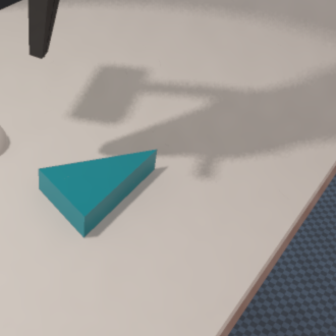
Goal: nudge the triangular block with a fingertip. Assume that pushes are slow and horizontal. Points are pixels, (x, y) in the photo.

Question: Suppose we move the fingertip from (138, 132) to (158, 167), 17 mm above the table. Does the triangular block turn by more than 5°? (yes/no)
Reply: yes
